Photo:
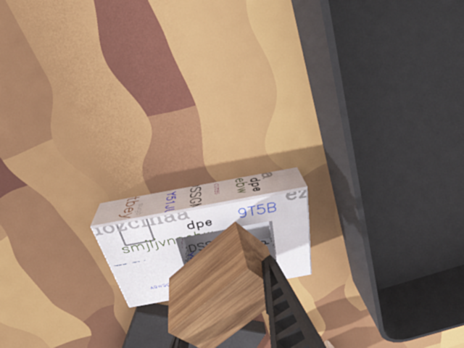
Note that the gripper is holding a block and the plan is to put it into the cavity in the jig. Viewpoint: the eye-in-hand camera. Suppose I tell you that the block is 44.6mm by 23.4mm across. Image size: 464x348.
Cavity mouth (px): (228, 249)
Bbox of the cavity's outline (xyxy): [175, 220, 277, 276]
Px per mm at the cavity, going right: 2.0
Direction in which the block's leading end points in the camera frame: [-0.15, -0.48, 0.87]
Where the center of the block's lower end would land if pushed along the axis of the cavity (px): (217, 251)
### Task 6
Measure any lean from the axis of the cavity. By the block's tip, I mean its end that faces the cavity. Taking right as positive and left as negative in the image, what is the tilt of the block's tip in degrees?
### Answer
-4°
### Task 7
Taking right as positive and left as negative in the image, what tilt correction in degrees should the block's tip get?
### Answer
4°
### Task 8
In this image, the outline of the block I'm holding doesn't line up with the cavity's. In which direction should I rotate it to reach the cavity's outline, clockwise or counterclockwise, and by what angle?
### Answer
Clockwise, 34°.
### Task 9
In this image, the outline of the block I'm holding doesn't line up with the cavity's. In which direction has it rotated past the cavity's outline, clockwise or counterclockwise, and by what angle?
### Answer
Counterclockwise, 34°.
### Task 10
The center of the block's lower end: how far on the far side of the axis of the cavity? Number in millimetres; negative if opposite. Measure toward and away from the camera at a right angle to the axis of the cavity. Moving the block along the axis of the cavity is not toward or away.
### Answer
0.1
